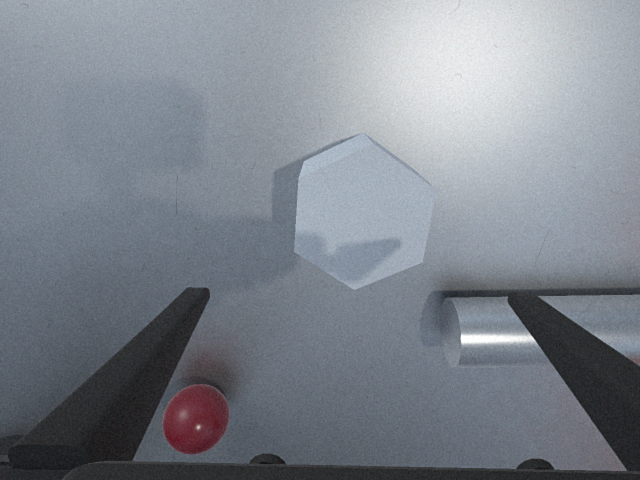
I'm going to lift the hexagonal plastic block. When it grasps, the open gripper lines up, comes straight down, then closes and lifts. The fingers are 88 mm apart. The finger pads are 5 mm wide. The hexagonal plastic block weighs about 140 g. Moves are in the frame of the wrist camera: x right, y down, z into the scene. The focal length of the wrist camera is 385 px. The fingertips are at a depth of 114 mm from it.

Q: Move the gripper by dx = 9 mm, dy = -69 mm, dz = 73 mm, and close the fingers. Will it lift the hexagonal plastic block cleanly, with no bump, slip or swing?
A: No.

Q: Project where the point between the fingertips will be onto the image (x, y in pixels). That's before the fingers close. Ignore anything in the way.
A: [360, 131]
